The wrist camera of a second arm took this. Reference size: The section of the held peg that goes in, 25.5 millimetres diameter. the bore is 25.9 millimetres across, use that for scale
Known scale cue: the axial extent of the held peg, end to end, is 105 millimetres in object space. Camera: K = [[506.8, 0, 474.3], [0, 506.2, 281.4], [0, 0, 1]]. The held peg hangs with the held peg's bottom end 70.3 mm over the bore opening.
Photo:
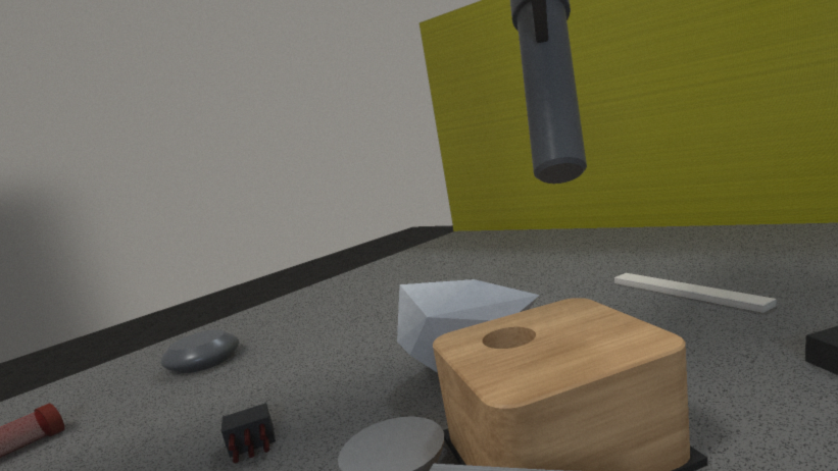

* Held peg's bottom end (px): [560, 173]
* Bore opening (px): [508, 337]
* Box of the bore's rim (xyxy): [482, 326, 535, 348]
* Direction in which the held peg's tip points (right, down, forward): [0.07, 0.97, -0.25]
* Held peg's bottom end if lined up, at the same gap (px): [487, 190]
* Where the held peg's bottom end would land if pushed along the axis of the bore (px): [574, 310]

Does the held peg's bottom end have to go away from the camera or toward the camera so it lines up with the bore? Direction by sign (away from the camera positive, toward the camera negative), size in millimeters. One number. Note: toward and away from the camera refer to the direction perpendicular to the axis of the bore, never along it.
-26.4

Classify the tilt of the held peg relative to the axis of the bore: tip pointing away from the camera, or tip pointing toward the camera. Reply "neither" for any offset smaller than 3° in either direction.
Toward

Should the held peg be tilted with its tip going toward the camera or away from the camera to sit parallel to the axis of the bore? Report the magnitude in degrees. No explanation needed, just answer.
Away, 30.6°

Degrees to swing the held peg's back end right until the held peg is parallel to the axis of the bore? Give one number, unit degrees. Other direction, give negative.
-1.1
